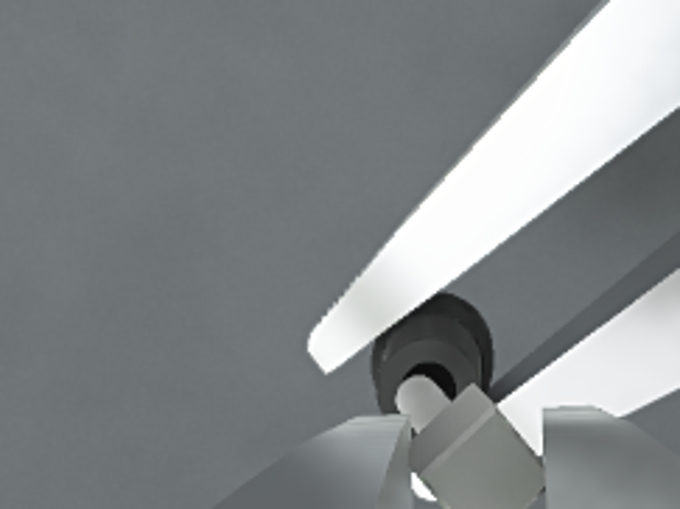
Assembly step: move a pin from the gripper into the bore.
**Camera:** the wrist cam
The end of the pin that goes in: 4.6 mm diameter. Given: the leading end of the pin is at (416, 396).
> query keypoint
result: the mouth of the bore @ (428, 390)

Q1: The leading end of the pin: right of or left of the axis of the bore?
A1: left

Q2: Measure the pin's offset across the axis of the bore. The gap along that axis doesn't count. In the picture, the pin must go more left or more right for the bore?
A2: More right

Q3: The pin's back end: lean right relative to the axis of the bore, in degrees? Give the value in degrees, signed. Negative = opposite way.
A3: 15

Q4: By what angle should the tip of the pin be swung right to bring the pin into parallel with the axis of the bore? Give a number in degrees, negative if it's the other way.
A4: 15

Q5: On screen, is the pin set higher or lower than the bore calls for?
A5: higher

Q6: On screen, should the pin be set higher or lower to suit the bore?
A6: lower

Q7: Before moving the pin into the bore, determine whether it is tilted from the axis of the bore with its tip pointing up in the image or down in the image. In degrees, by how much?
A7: up, 3°

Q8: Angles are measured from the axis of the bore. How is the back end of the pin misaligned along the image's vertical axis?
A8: Tilted down
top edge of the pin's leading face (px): (417, 375)
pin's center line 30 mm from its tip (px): (488, 479)
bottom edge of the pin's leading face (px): (416, 418)
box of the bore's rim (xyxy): [400, 361, 456, 418]
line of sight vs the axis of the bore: 11°
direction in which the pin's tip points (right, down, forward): [-0.28, 0.05, 0.96]

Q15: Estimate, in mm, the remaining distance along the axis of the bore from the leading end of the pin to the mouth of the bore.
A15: Hard to tell when looking along the axis: about 0 to 12 mm. A look from the side would settle it.
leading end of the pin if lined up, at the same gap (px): (426, 408)
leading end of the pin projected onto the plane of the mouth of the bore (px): (419, 378)
